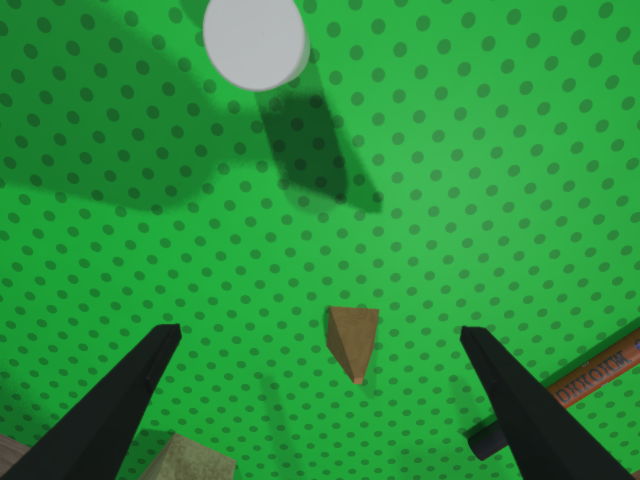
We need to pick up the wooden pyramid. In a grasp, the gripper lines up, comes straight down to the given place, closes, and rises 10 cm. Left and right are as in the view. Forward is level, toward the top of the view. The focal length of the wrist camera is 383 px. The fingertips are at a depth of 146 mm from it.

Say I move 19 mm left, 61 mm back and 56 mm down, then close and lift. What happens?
It's held firmly, and lifts cleanly.
